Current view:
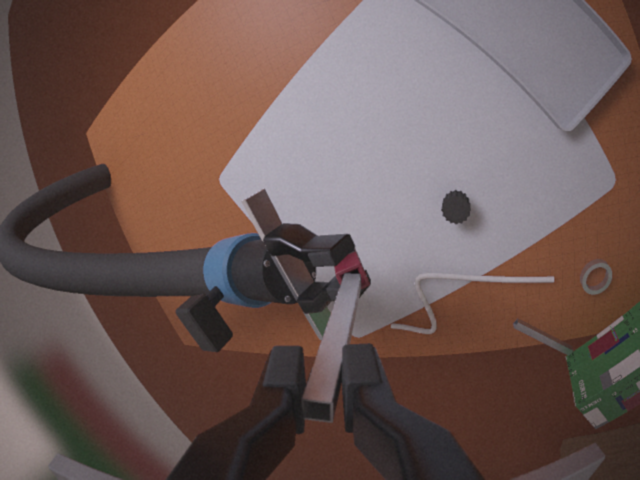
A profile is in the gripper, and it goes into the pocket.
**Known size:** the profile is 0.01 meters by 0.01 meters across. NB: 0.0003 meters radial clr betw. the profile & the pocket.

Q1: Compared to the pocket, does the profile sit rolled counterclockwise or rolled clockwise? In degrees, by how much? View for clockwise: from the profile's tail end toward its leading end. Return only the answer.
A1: 22° clockwise

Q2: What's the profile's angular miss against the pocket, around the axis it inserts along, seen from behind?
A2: 22 degrees clockwise

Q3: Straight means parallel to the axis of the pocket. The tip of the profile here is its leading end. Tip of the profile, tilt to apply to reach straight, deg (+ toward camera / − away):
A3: 6°

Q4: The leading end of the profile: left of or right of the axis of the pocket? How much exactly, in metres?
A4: 0.001 m left

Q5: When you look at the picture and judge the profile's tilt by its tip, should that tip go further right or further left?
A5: The tip should go further left.

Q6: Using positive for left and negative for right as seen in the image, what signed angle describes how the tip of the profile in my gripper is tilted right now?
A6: -12°

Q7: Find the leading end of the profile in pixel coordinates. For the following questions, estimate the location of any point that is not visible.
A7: (352, 281)

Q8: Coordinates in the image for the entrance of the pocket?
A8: (352, 279)

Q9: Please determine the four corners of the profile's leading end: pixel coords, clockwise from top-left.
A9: (344, 273), (361, 274), (360, 289), (344, 288)

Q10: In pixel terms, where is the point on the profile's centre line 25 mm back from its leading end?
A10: (347, 300)

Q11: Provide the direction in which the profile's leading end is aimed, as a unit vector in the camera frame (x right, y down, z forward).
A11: [0.20, -0.27, 0.94]

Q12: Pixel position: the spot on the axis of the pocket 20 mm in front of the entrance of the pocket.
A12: (357, 296)

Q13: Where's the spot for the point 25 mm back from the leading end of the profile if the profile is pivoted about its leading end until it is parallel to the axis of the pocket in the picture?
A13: (358, 303)

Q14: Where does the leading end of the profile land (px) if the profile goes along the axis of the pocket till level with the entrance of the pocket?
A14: (351, 279)

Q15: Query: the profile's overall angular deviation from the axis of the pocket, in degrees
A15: 13
